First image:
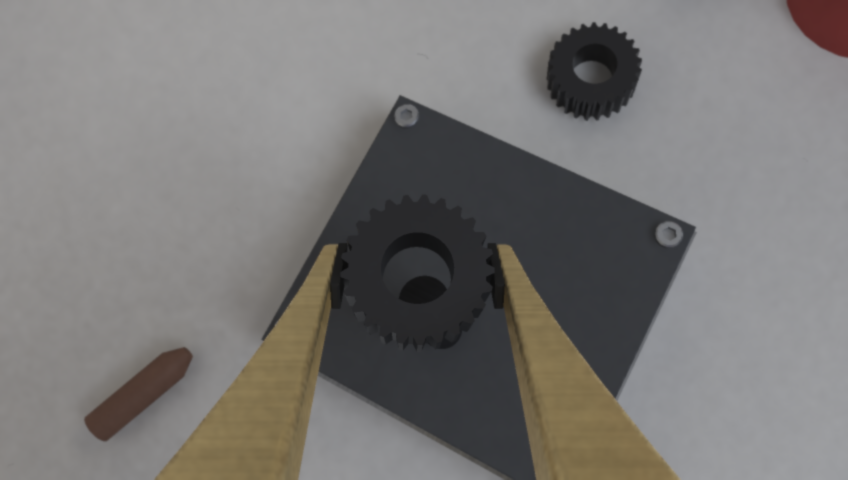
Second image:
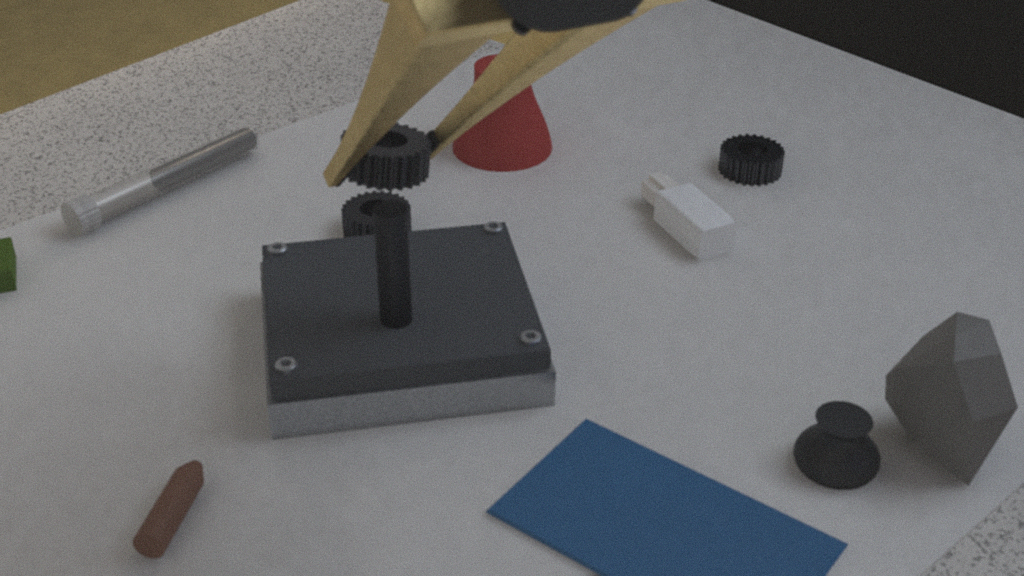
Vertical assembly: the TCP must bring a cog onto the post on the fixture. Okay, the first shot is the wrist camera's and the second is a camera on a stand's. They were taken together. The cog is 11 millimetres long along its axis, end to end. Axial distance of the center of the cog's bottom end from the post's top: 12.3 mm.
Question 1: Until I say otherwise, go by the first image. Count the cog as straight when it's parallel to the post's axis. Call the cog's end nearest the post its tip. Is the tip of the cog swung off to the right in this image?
No.
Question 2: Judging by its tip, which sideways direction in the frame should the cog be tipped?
Right
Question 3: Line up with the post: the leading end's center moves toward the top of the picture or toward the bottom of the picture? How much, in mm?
2 mm down
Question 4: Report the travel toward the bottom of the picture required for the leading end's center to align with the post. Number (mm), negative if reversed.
2
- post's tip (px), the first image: (424, 300)
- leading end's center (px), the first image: (416, 280)
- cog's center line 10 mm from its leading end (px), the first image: (417, 268)
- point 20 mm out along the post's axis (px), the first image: (411, 281)
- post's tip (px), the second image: (389, 208)
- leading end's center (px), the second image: (384, 171)
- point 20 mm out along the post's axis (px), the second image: (386, 151)
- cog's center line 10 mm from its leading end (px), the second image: (386, 141)
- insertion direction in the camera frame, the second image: [-0.01, 0.82, 0.57]
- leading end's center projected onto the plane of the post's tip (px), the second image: (386, 206)
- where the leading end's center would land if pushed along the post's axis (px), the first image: (424, 291)
